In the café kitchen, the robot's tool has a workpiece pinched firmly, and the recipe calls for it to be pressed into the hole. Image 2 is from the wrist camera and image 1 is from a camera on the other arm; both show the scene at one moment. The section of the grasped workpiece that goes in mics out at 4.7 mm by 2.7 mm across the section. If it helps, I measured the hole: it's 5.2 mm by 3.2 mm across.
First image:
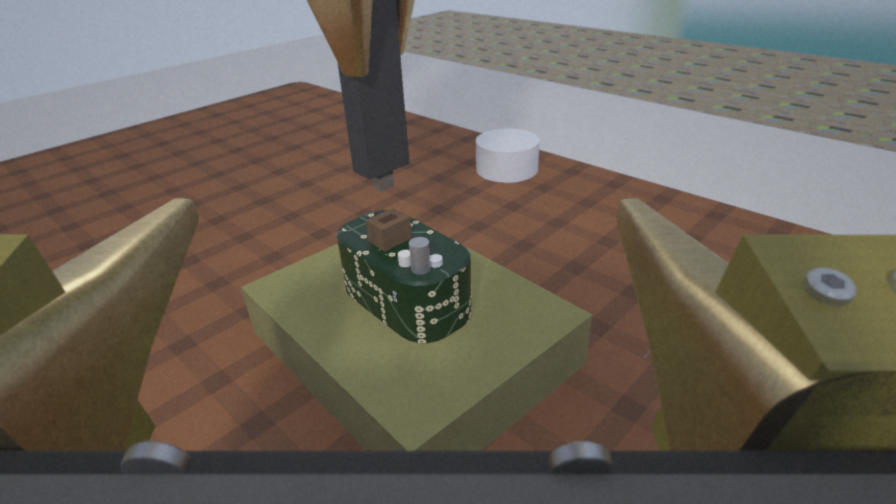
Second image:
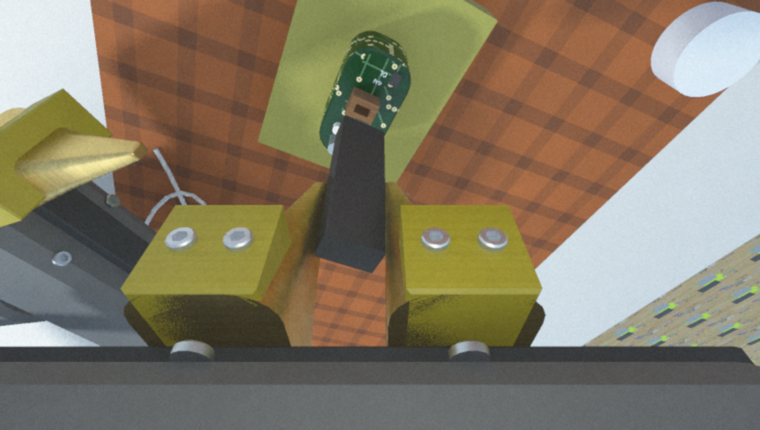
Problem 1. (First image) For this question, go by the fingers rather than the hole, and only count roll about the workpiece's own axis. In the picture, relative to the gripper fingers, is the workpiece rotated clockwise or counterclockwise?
It's rotated clockwise.
